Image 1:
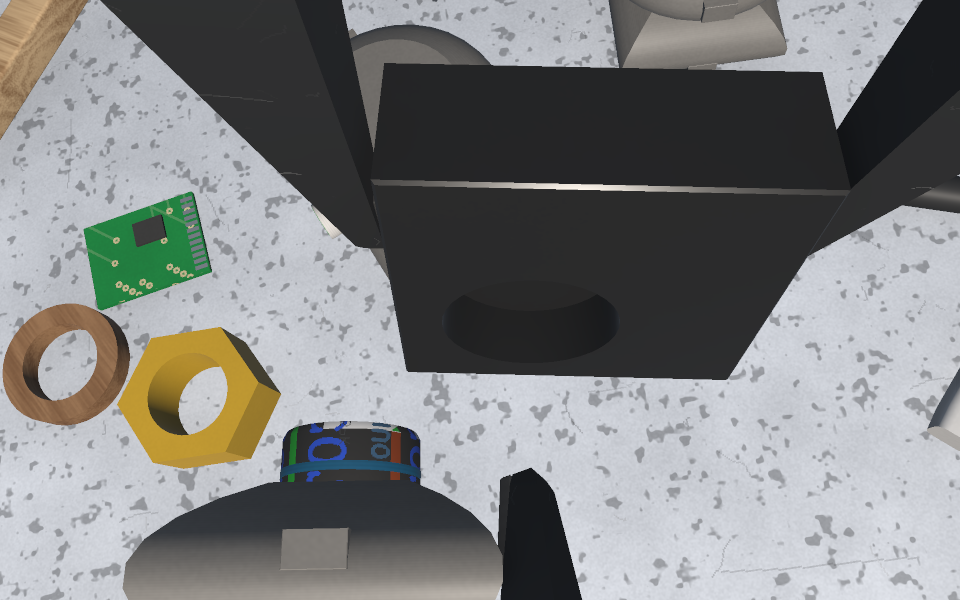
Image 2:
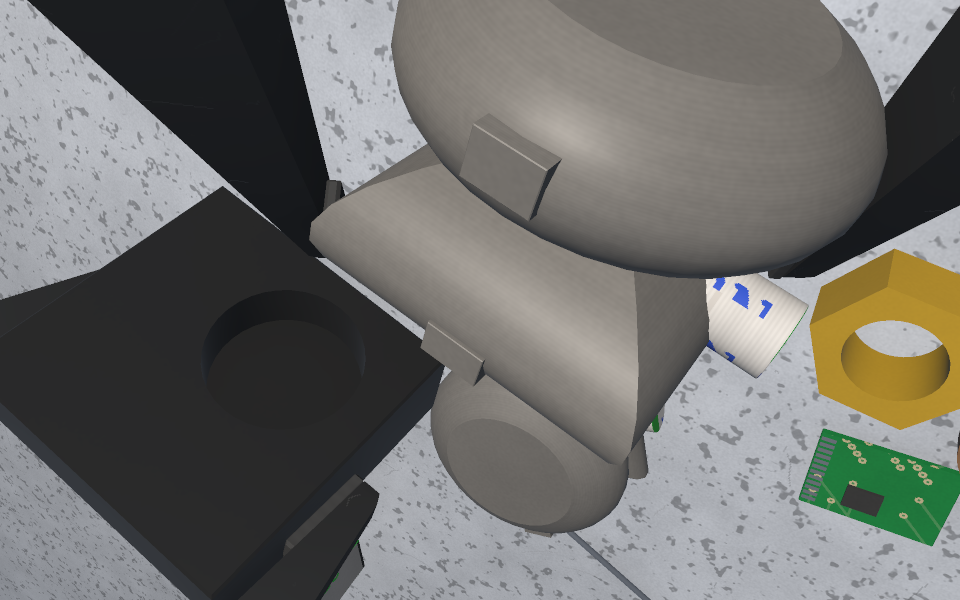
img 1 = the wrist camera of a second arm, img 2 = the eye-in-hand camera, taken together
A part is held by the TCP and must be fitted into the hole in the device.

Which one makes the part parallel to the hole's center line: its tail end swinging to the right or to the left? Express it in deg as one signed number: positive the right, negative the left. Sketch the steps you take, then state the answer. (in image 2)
Leading end at [529, 334]
50 mm back along its center line: [664, 18]
If it were straight, that would be at [651, 56]
The difference has a component of 15.8 px to the right
At about 10.21 px/mm, that's 15.8 / 10.21 = 1.5 mm
Its tail end leans asin(1.5 / 50) = 2° that way, so its leading end points to the left
=> -2

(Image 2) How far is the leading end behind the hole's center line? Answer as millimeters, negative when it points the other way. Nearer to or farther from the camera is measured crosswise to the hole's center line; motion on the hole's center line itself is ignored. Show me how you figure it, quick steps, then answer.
Image 2: leading end at [529, 334], hole at [284, 356]
Image 1: leading end at [352, 435], hole at [530, 325]
Let g be the gap along the axis, d the offset away from image 2's camera, and s the offset to the right in image 2
s ≈ 33.4 mm
In image 2 it looks 1.6 mm out along the axis: 0.5 g + 0.83 d - 0.24 s = 1.6
In image 1 it looks 16.4 mm out along the axis: 0.89 g + 0.41 d + 0.21 s = 16.4
Solving: g = 7.2 mm, d = 7.2 mm
=> 7.2

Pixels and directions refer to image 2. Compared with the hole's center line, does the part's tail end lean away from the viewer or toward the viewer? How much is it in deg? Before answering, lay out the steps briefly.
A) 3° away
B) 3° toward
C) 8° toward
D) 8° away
Leading end at [529, 334]
50 mm back along its center line: [664, 18]
If it were straight, that would be at [651, 56]
The difference has a component of 46.3 px away from the viewer
At about 6.42 px/mm, that's 46.3 / 6.42 = 7.2 mm
Its tail end leans asin(7.2 / 50) = 8° that way, so its leading end points toward the viewer
=> D

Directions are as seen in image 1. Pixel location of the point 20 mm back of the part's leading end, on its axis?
[347, 576]

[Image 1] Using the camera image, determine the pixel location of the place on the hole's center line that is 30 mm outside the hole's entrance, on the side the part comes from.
[531, 566]

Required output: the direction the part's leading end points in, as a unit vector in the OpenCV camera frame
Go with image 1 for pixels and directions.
[-0.02, -0.93, 0.36]

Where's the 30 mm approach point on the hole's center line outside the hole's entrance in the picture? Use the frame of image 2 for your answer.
[281, 222]

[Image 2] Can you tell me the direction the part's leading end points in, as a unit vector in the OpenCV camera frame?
[-0.23, 0.66, 0.72]

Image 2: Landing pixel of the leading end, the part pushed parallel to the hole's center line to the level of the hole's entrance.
[518, 359]

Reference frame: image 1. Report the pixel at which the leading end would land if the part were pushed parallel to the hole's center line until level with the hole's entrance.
[357, 391]
